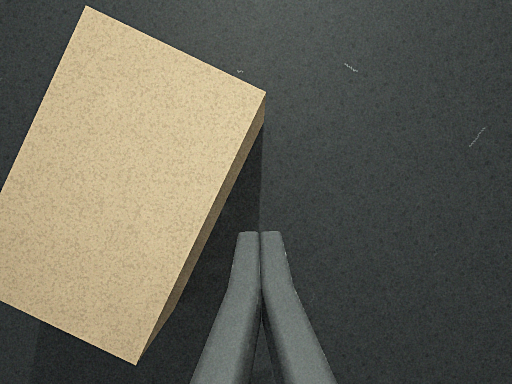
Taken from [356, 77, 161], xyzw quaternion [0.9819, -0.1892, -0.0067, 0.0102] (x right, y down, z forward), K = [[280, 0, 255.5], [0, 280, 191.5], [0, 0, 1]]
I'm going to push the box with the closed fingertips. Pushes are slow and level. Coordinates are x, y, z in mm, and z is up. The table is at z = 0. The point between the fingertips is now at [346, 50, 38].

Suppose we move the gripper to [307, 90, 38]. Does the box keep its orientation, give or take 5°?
Yes

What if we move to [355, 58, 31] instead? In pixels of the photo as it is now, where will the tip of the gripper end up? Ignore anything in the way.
[271, 224]

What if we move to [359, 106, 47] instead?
[238, 115]

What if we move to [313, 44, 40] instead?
[193, 292]

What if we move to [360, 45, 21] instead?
[289, 240]

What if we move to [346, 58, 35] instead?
[253, 231]

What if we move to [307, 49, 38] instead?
[178, 284]

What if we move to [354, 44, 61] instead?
[286, 272]
